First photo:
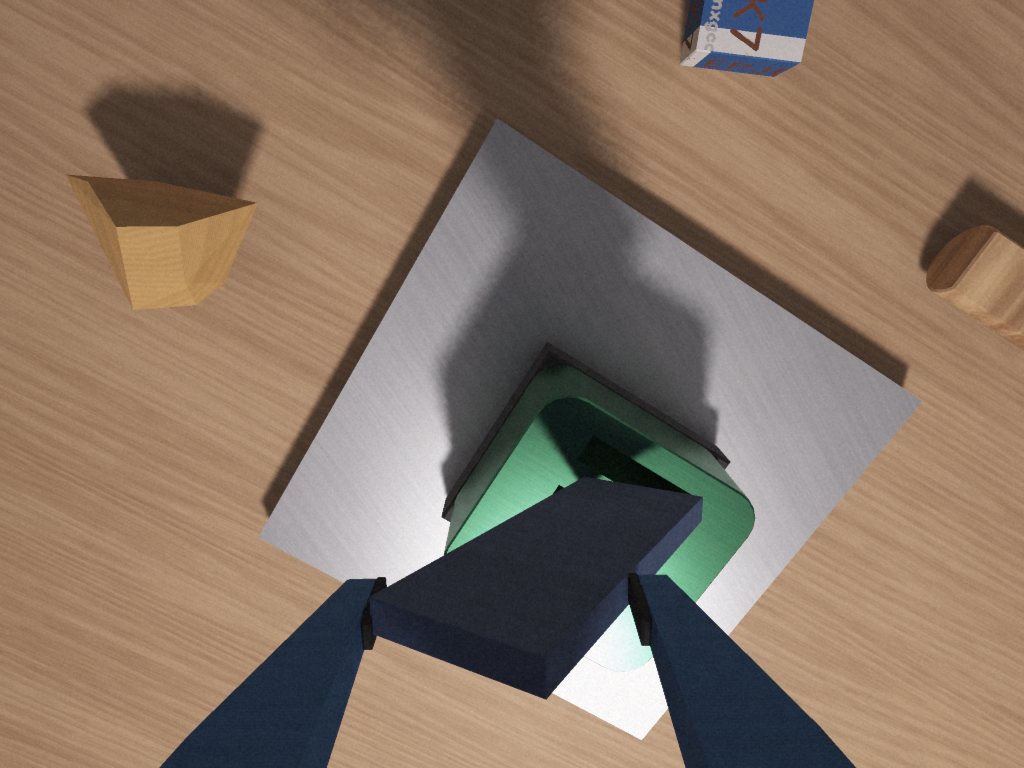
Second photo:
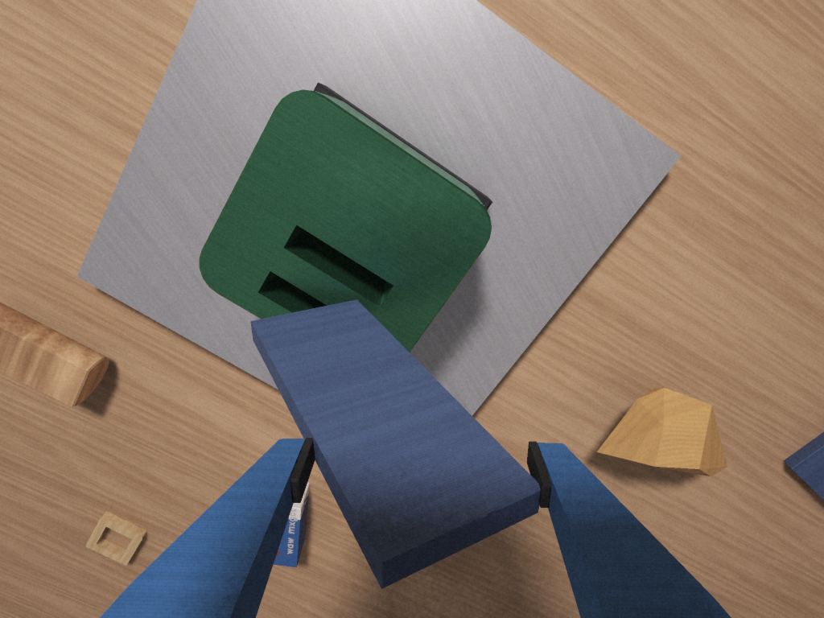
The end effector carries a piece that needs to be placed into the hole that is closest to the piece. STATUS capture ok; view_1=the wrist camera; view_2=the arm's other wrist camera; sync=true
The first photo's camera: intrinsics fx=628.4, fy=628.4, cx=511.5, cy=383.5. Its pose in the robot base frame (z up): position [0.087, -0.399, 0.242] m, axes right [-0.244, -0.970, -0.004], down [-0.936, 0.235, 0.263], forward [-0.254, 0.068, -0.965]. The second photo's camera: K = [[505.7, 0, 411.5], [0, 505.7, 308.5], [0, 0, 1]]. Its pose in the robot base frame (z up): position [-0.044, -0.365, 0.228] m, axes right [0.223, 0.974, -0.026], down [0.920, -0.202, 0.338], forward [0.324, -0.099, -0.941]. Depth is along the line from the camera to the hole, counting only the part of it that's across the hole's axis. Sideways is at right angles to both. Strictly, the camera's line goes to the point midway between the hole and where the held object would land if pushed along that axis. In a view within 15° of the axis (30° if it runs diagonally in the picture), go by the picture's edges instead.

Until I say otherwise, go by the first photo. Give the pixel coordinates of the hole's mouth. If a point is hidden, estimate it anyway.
[636, 478]
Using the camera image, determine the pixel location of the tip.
[640, 497]
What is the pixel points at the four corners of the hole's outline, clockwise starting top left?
[593, 435], [694, 496], [677, 519], [576, 459]
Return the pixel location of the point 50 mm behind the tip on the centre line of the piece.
[561, 558]
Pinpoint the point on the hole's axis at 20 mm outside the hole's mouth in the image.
[650, 508]
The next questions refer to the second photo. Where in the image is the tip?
[306, 318]
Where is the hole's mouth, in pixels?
[312, 310]
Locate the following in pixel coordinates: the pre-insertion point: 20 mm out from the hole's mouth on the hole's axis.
[297, 333]
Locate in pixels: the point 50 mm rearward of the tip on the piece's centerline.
[373, 408]
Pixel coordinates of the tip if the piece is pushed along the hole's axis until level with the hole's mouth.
[313, 307]
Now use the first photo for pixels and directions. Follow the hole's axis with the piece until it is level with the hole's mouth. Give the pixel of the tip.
[633, 481]
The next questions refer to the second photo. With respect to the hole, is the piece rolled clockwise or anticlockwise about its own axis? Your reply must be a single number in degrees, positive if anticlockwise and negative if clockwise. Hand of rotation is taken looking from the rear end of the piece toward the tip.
33
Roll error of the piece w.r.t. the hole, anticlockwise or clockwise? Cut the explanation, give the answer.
anticlockwise
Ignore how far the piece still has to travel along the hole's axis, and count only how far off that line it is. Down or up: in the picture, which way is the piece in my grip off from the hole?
up
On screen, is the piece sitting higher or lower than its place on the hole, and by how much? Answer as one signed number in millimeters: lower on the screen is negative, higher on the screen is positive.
+1 mm
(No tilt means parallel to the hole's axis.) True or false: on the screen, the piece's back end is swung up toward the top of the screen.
False
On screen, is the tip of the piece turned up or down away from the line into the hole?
up
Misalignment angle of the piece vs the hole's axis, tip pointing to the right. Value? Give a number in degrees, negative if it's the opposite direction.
-30
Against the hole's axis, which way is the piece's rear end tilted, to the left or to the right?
right
